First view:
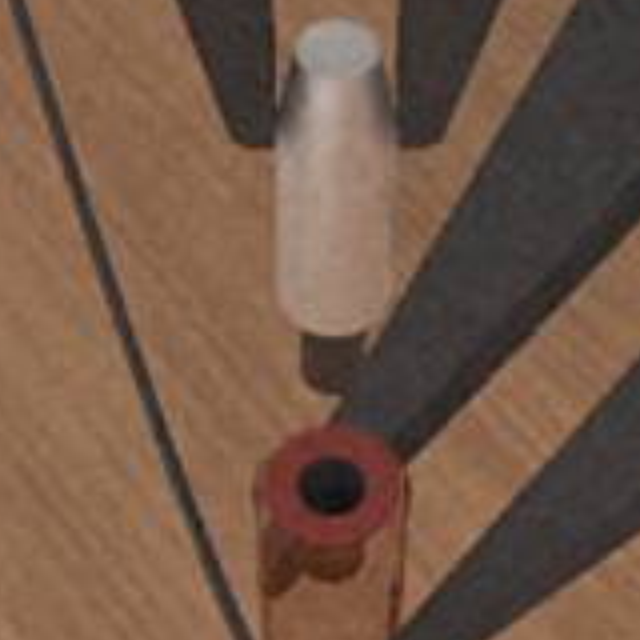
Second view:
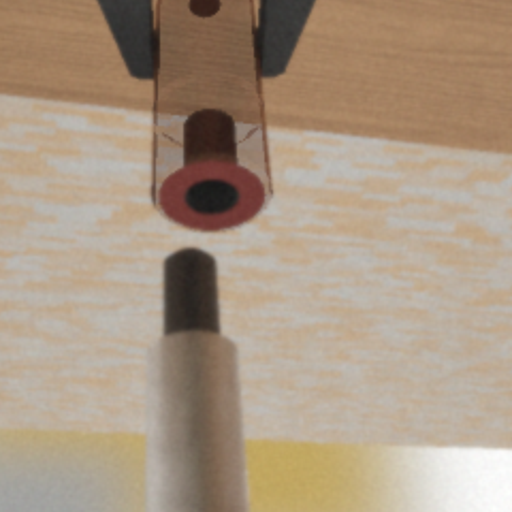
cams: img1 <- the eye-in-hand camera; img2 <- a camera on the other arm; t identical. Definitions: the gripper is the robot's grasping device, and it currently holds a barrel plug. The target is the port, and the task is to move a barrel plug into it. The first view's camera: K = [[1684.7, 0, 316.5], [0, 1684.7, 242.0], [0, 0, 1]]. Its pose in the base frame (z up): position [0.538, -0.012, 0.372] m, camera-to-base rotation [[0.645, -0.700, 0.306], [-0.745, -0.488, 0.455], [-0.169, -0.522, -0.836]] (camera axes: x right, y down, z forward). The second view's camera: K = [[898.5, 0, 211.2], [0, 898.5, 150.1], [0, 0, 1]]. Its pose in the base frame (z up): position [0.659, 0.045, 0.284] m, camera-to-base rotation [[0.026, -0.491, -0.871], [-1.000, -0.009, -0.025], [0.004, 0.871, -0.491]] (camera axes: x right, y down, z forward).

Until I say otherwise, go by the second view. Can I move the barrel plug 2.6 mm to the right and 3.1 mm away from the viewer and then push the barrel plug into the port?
Yes. It's already straight, so go ahead.
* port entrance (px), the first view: (331, 486)
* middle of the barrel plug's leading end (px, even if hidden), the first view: (332, 374)
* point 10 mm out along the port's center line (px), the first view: (332, 418)
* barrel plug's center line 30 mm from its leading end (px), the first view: (336, 121)
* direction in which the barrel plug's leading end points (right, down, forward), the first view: [0.00, 0.65, 0.76]
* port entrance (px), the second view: (211, 197)
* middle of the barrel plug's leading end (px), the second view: (189, 258)
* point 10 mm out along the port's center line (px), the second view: (214, 269)
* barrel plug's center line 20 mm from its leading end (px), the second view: (195, 447)
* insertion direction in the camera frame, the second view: [-0.03, -0.73, 0.68]
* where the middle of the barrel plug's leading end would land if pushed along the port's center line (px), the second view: (188, 179)
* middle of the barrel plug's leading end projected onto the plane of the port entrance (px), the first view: (331, 448)
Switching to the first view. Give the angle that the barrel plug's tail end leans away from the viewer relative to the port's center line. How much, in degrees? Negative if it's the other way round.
-1.3
